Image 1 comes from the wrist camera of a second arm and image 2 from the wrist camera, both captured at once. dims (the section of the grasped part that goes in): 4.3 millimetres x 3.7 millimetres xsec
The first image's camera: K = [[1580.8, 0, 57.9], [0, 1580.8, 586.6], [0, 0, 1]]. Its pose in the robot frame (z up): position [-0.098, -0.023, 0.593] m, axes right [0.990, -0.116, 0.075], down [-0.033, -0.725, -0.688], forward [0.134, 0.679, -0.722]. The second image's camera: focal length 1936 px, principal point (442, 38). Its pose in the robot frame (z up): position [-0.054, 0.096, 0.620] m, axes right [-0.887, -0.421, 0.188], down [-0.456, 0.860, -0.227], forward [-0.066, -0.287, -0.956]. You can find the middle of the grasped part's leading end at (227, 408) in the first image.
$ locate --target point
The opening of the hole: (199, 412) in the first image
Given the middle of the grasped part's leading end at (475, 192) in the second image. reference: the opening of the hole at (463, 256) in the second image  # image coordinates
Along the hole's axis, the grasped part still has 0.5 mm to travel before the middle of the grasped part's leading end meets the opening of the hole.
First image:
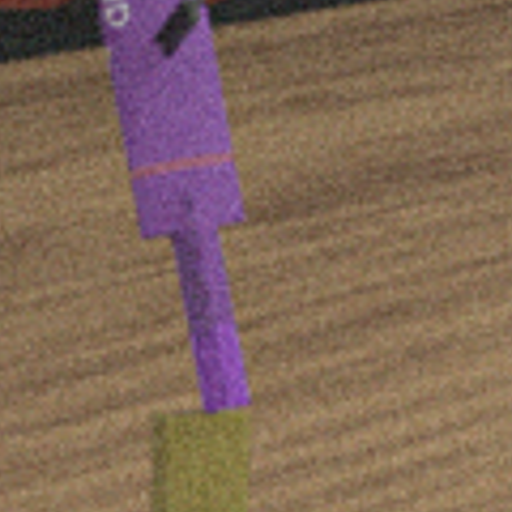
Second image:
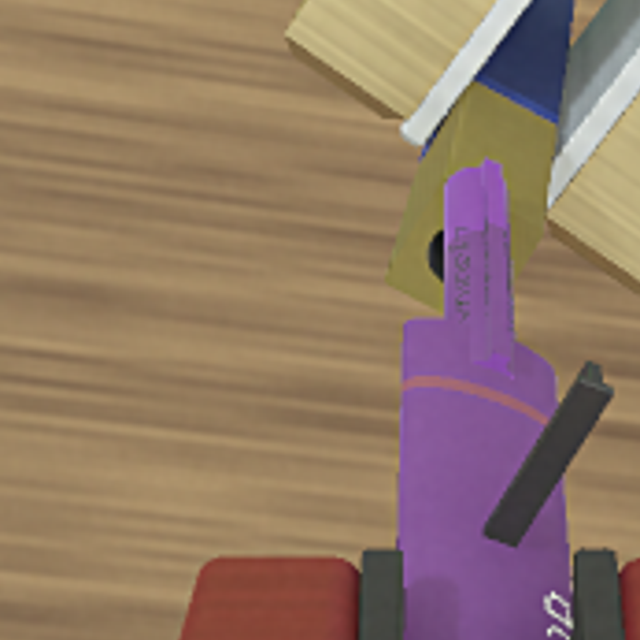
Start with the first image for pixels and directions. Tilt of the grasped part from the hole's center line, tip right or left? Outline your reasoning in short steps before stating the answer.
Tip at (227, 408)
30 mm back along its center line: (156, 29)
If it were straight, that would be at (228, 15)
The difference has a component of 72.9 px left
At about 12.97 px/mm, that's 72.9 / 12.97 = 5.6 mm
Its back end leans asin(5.6 / 30) = 11° that way, so its tip points right
Answer: Right
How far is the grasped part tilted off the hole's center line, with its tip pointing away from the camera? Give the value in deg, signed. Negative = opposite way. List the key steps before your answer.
If it were straight, the grasped part would be seen about 88° from end-on
It's seen about 91° from end-on
Its back end leans 91 - 88 = 3° farther from the camera, so its tip points closer to the camera
Answer: -3
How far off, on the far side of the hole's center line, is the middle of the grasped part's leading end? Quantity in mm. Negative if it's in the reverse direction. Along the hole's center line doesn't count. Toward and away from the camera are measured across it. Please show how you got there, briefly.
The first image: tip at (227, 408), hole at (199, 412)
The second image: tip at (475, 192), hole at (463, 256)
Let g be the gap along the axis, d the offset away from the first image's camera, and s the offset to the right in the first image
s ≈ 2.3 mm
In the first image it looks 0.3 mm out along the axis: 1.0 g + 0.04 d = 0.3
In the second image it looks -3.7 mm out along the axis: 0.46 g + 0.77 d - 0.43 s = -3.7
Solving: g = 0.5 mm, d = -3.8 mm
Answer: -3.8
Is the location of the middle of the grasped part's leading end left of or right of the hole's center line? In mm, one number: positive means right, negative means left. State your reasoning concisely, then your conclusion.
Tip at (227, 408), hole at (199, 412)
Gap along the axis ≈ 0.5 mm
Pushed straight in, it lands at (227, 414)
Its miss has a component of 28.1 px right
Scale that way ≈ 12.41 px/mm
Offset = 28.1 / 12.41 = 2.3 mm
Answer: 2.3
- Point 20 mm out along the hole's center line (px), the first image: (199, 162)
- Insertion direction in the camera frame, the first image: [0.01, 0.99, 0.15]
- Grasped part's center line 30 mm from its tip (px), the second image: (485, 580)
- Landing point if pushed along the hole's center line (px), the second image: (476, 188)
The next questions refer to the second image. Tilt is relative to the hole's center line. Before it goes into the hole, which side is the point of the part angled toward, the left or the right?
It's angled toward the left.
